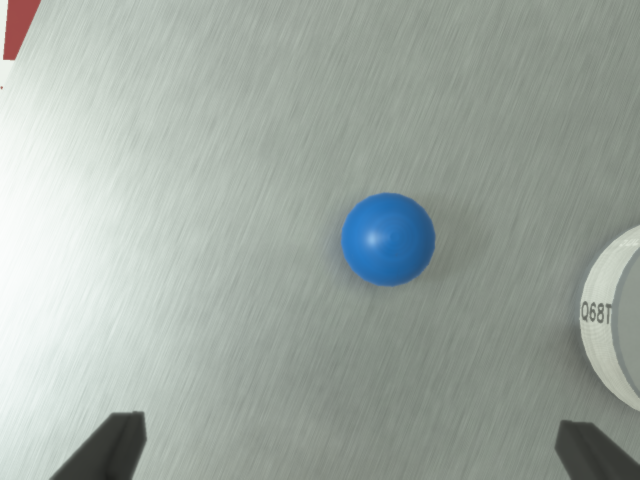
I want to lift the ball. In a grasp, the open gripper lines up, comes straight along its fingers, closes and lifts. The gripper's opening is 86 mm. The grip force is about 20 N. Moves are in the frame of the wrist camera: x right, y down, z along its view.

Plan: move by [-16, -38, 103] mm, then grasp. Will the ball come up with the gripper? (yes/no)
no

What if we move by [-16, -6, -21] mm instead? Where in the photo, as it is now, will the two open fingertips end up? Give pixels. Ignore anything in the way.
[17, 429] and [511, 439]

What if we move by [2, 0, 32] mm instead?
[188, 386] and [514, 393]

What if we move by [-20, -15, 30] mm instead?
[103, 331] and [433, 338]

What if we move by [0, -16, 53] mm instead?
[199, 315] and [485, 322]

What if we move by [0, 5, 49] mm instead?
[196, 388] and [489, 394]
